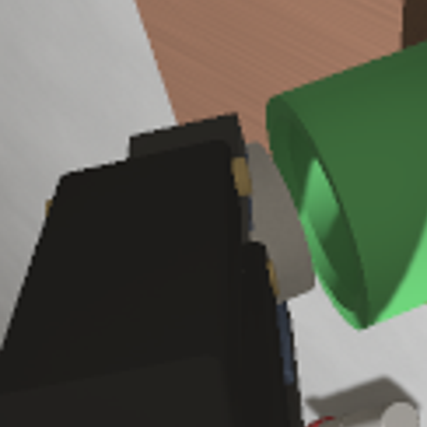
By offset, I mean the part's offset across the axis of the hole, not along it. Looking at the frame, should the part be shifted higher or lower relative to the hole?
Lower
